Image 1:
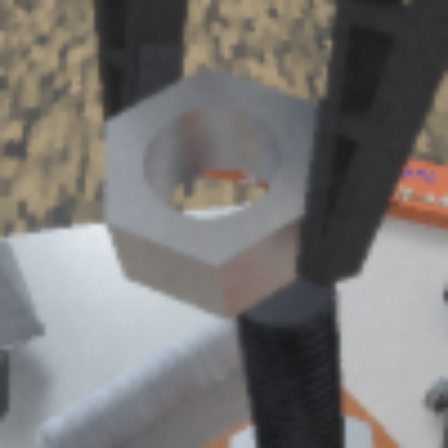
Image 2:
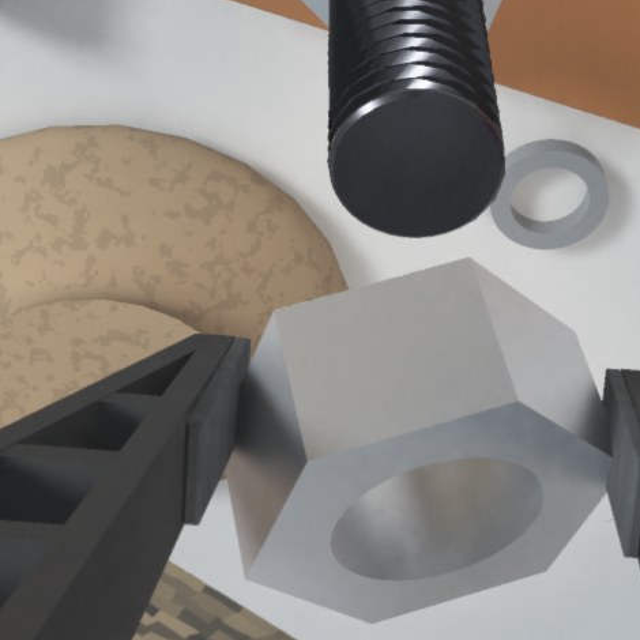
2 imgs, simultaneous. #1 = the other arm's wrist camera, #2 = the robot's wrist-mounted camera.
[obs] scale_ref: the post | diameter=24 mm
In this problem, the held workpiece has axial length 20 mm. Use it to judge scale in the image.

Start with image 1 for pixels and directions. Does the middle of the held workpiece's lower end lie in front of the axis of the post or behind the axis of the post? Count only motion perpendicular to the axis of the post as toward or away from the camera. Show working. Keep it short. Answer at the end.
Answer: Image 1: leading end at [221, 220], post at [283, 288]
Image 2: leading end at [398, 379], post at [417, 169]
Let g be the gap along the axis, d the offset away from image 1's camera, and s the offset to the right in image 1
s ≈ -10.6 mm
In image 1 it looks 14.5 mm out along the axis: 0.71 g + 0.71 d + 0.02 s = 14.5
In image 2 it looks 25.0 mm out along the axis: 0.55 g - 0.64 d - 0.53 s = 25.0
Solving: g = 27.4 mm, d = -6.7 mm
Answer: in front
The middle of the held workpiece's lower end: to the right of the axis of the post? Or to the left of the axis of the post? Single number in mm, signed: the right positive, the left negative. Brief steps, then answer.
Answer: Leading end at [221, 220], post at [283, 288]
Gap along the axis ≈ 27.4 mm
Pushed straight on, it lands at [237, 316]
Its miss has a component of 49.2 px to the left
Scale that way ≈ 4.63 px/mm
Offset = 49.2 / 4.63 = 10.6 mm
Answer: -10.6
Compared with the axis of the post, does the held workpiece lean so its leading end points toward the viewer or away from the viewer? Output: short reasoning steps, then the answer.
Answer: Leading end at [221, 220]
20 mm back along its center line: [211, 160]
If it were straight, that would be at [208, 139]
The difference has a component of 18.3 px toward the viewer
At about 3.32 px/mm, that's 18.3 / 3.32 = 5.5 mm
Its tail end leans asin(5.5 / 20) = 16° that way, so its leading end points away from the viewer
Answer: away
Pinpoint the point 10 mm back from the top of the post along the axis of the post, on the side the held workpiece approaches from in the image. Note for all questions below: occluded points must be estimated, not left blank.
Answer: [279, 255]
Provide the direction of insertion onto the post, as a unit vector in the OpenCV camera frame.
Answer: [0.06, 0.67, 0.74]
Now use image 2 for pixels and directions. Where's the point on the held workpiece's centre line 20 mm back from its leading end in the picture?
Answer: [438, 519]
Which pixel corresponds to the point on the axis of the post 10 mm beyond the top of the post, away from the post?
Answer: [420, 214]
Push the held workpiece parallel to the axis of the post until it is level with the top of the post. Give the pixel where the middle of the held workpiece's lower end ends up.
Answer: [393, 244]
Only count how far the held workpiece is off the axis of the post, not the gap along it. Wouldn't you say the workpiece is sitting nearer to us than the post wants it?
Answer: No
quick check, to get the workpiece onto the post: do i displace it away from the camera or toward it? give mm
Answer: toward the camera, 11.8 mm
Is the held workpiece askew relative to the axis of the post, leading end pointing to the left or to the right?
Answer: left
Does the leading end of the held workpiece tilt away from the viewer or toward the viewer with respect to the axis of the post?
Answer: toward
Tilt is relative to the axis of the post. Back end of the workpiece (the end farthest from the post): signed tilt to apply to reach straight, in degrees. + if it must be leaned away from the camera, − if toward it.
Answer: -12°
